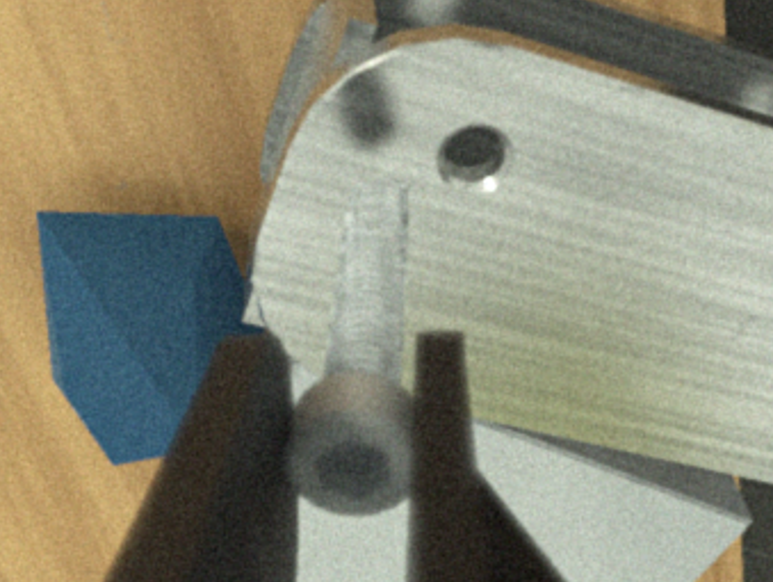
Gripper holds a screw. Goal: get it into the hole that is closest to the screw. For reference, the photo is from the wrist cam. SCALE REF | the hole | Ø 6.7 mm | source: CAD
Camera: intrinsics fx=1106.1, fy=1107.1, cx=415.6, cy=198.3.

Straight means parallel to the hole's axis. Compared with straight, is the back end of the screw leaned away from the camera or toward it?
Toward the camera
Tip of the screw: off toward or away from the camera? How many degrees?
Away, 5°
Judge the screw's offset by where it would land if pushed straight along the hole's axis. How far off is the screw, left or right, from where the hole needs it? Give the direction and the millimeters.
10.4 mm left
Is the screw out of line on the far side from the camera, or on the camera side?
On the camera side, 2.0 mm.
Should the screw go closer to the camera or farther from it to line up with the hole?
Farther
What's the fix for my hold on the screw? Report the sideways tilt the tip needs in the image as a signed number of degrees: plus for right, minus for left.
-5°
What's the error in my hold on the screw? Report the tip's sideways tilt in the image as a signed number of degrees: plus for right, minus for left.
5°
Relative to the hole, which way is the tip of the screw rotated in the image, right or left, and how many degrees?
Right, 5 degrees
